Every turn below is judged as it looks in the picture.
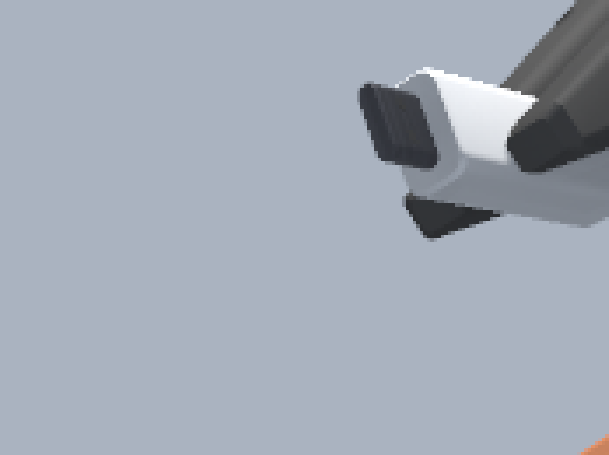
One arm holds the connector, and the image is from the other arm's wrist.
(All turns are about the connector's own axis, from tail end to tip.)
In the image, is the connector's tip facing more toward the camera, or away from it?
toward
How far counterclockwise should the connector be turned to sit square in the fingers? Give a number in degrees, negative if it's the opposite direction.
0
